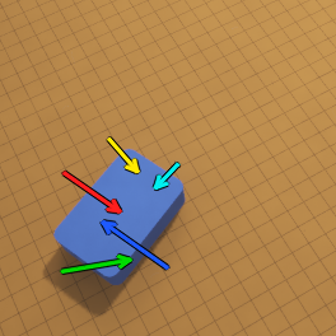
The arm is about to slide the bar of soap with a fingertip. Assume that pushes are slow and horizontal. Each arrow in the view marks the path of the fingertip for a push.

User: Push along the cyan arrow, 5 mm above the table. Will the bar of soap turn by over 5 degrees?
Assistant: No.
